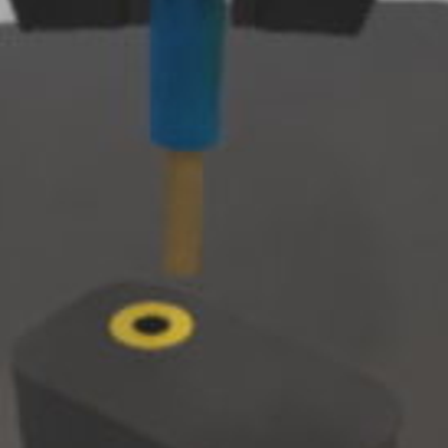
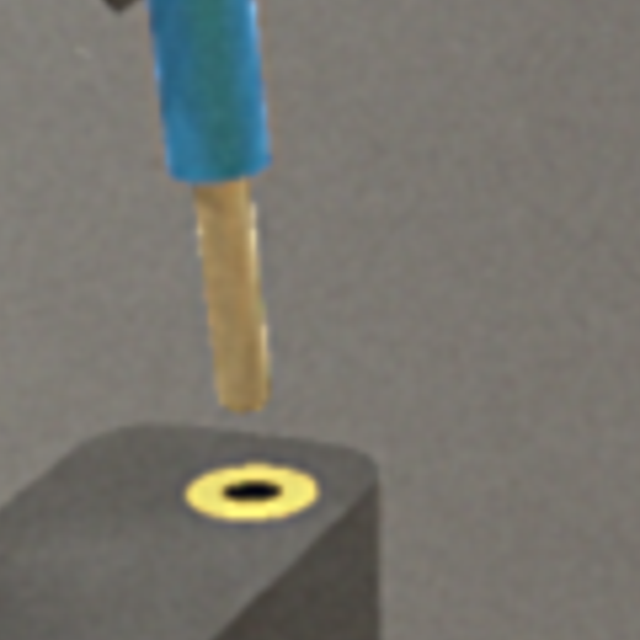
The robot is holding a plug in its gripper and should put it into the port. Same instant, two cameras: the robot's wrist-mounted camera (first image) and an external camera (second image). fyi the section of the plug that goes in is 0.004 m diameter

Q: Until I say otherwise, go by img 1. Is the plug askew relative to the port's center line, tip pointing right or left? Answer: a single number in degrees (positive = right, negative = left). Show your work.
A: Tip at [181, 270]
30 mm back along its center line: [187, 34]
If it were straight, that would be at [181, 26]
The difference has a component of 5.3 px right
At about 10.22 px/mm, that's 5.3 / 10.22 = 0.5 mm
Its tail end leans asin(0.5 / 30) = 1° that way, so its tip points left
=> -1
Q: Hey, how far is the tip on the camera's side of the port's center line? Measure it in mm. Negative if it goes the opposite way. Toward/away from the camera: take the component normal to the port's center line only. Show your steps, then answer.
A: Img 1: tip at [181, 270], port at [151, 325]
Img 2: tip at [246, 404], port at [251, 492]
Let g be the gap along the axis, d the offset away from img 1's camera, and s the offset to the right in img 1
s ≈ 3.6 mm
In img 1 it looks 6.4 mm out along the axis: 0.83 g + 0.55 d - 0.01 s = 6.4
In img 2 it looks -0.1 mm across the axis (right is positive): 0.97 d + 0.25 s = -0.1
Solving: g = 8.4 mm, d = -1.0 mm
=> 1.0
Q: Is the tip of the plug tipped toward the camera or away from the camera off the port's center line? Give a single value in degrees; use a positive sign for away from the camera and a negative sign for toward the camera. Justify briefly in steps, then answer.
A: If it were straight, the plug would be seen about 59° from end-on
It's seen about 55° from end-on
Its tail end leans 59 - 55 = 4° toward the camera, so its tip points away from the camera
=> 4
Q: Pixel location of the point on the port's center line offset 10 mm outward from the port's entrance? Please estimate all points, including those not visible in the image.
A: [150, 254]
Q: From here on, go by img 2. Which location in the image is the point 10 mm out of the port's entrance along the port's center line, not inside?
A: [246, 365]
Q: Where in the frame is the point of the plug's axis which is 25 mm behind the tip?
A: [208, 67]
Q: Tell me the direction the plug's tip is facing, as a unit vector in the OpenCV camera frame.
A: [0.09, 0.82, 0.56]
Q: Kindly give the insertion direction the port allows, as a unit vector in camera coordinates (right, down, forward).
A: [0.03, 0.85, 0.53]
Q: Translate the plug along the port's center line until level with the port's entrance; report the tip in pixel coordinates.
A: [250, 511]
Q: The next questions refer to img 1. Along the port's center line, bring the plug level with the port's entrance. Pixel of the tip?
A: [181, 329]
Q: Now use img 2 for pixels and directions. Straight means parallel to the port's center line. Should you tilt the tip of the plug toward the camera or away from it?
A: toward
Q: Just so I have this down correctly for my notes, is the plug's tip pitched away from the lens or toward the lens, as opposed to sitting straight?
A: Away
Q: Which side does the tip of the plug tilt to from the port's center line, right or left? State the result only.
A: right
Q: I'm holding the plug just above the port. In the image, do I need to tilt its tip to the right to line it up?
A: No
